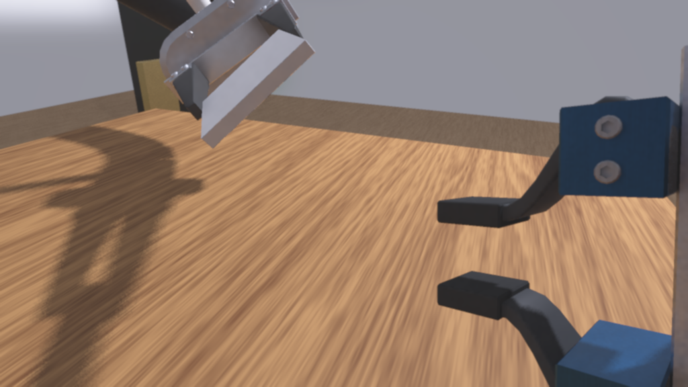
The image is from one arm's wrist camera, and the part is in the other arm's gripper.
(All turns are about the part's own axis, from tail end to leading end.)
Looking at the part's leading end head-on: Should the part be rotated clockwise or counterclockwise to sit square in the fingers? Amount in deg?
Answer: Clockwise, 7°
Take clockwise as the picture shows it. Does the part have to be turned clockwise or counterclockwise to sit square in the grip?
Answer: Clockwise
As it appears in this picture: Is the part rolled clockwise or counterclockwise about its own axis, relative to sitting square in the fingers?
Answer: Counterclockwise
